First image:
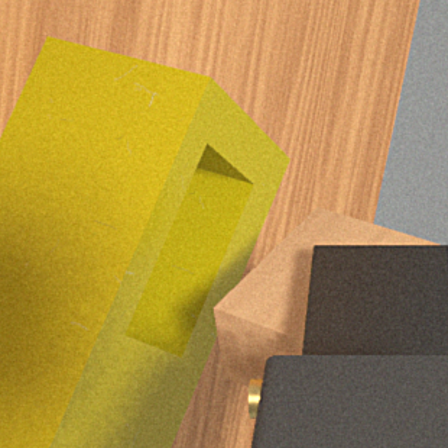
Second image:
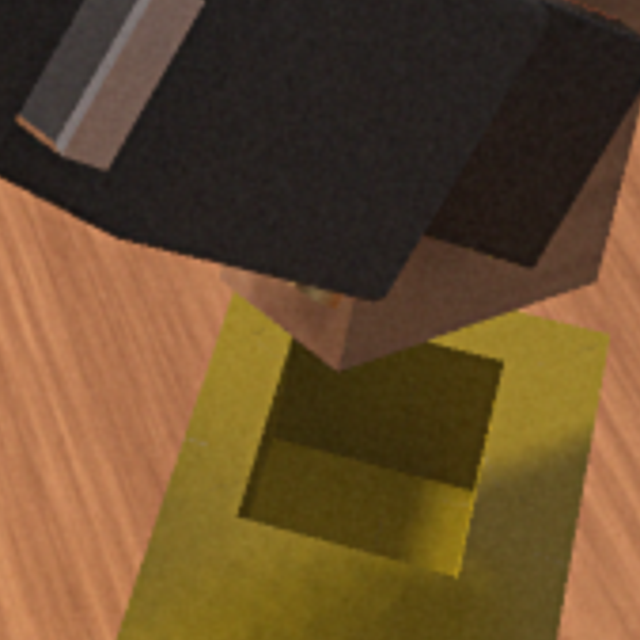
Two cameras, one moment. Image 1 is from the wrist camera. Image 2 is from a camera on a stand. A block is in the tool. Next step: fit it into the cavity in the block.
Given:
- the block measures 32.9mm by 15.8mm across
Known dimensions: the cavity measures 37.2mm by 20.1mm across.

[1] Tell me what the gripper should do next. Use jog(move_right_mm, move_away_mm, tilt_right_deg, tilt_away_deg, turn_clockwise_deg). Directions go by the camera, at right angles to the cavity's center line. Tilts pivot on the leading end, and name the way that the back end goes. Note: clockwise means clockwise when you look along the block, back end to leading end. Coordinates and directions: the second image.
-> jog(0.1, 1.3, 0, 0, -38)
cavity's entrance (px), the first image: (193, 254)
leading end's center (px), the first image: (272, 288)
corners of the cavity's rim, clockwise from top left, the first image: (207, 143), (254, 184), (181, 357), (124, 335)
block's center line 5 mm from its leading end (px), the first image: (295, 297)
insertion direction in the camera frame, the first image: [-0.88, -0.29, 0.36]
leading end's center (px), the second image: (409, 281)
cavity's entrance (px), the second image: (375, 436)
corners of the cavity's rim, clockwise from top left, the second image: (300, 308), (504, 361), (457, 577), (236, 517)
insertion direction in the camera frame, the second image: [-0.10, 0.89, 0.44]
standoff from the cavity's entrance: 18.1 mm
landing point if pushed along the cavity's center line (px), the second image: (373, 443)
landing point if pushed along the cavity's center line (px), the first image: (191, 261)
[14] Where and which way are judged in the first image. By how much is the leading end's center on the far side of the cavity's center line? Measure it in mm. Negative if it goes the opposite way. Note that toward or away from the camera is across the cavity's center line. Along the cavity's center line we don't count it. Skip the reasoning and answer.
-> -0.2
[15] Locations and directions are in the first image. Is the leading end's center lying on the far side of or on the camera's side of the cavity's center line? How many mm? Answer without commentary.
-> 0.2 mm to the camera's side
